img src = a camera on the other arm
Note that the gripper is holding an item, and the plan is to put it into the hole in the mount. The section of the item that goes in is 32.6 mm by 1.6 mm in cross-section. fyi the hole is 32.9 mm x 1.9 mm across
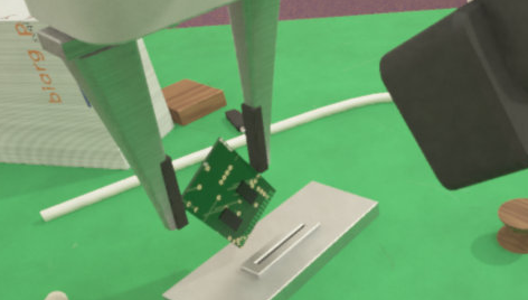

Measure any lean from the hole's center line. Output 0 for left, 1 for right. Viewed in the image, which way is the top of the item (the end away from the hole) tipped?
0
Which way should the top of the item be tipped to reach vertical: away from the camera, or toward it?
away
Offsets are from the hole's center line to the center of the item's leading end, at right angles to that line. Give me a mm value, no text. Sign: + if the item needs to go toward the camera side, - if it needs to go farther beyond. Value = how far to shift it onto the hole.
9.1
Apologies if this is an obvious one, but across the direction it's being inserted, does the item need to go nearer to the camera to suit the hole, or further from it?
nearer
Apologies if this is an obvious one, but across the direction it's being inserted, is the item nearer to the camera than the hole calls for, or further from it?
further
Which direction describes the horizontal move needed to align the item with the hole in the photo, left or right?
Right
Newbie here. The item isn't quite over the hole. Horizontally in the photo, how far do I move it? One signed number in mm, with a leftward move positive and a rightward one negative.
-7.3 mm
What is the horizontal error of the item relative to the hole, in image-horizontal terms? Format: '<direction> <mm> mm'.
left 7.3 mm
